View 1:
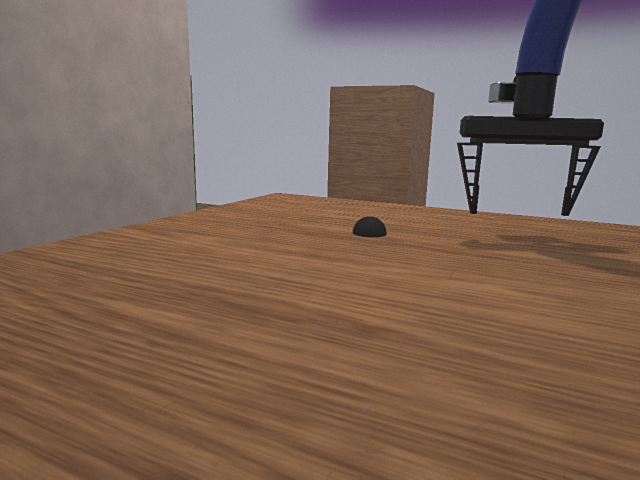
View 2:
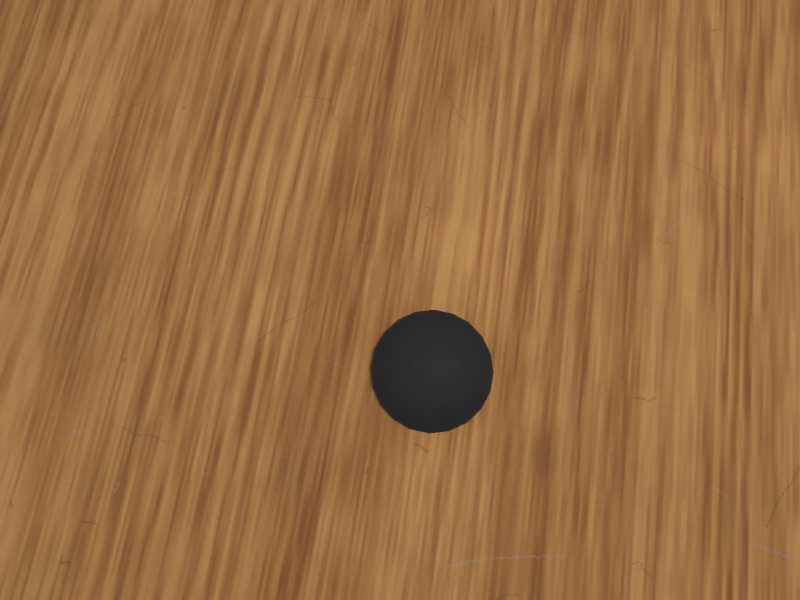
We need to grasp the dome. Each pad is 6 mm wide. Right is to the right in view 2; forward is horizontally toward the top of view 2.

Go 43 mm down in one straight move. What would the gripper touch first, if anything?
The table
